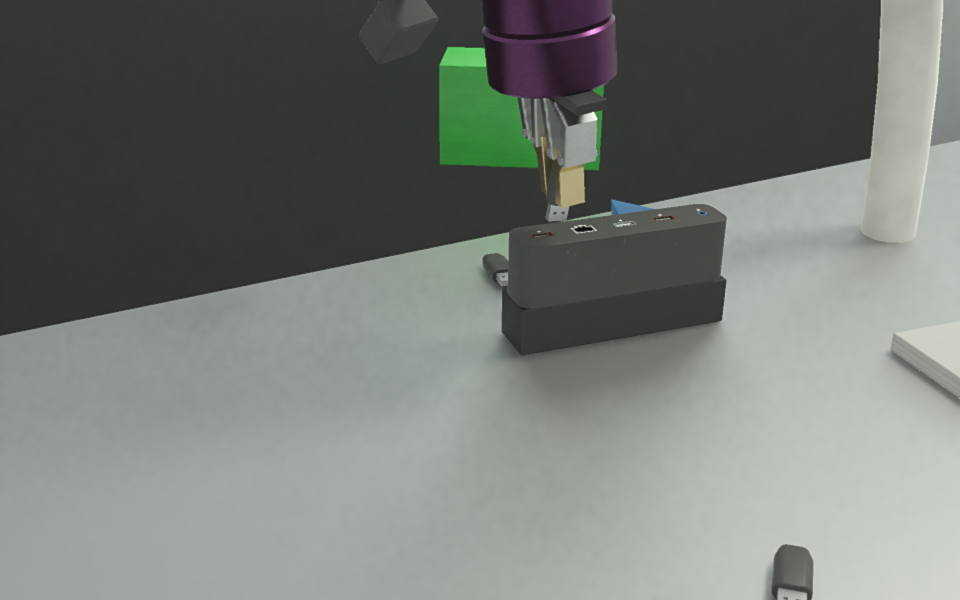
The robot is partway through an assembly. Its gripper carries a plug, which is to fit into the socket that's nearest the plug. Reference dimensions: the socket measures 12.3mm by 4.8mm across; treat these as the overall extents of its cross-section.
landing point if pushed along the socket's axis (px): (555, 233)

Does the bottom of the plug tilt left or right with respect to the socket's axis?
left

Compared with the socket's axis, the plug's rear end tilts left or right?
right

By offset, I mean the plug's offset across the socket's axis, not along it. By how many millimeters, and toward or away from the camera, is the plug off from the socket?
3.3 mm away from the camera.

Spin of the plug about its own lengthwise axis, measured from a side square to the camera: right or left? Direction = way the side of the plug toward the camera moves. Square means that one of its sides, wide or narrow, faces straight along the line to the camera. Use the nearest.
right
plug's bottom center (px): (555, 219)
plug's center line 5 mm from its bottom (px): (557, 212)

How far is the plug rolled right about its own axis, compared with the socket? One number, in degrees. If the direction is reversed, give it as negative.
0
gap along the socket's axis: 9.1 mm
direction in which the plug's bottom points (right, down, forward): [-0.14, 0.83, 0.54]
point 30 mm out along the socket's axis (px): (544, 187)
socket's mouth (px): (542, 235)

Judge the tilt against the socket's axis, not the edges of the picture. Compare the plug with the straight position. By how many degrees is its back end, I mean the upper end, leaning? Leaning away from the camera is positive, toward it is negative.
-6°

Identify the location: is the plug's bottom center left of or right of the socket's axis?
right

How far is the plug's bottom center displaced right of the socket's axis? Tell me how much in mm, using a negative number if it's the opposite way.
+7.5
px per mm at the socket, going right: 1.7
